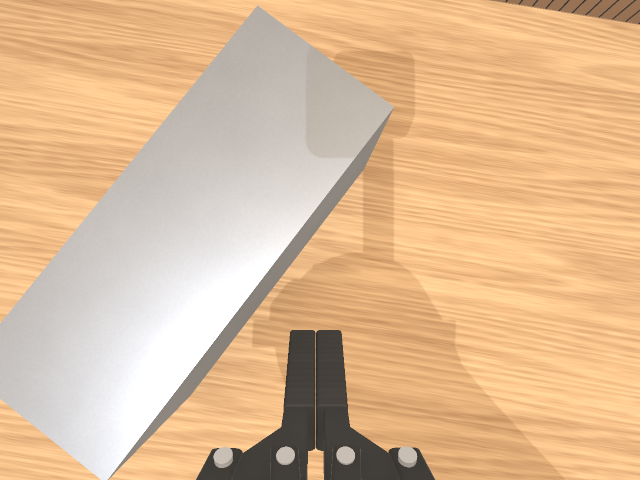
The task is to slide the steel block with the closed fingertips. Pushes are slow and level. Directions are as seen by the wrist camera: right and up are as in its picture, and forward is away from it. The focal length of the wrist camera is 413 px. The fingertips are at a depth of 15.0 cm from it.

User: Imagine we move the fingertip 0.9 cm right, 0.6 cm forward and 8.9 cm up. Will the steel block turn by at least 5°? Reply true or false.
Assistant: true

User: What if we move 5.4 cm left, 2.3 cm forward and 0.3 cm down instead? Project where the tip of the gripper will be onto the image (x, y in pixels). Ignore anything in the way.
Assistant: (187, 343)

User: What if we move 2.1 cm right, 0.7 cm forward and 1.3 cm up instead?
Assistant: (372, 310)

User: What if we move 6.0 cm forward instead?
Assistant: (317, 319)

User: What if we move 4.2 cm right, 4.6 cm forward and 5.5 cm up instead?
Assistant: (406, 208)

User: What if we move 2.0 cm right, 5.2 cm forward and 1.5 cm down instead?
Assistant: (358, 353)

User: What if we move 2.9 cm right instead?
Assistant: (395, 350)

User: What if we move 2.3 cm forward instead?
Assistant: (316, 336)

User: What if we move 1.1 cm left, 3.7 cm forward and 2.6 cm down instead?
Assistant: (291, 385)
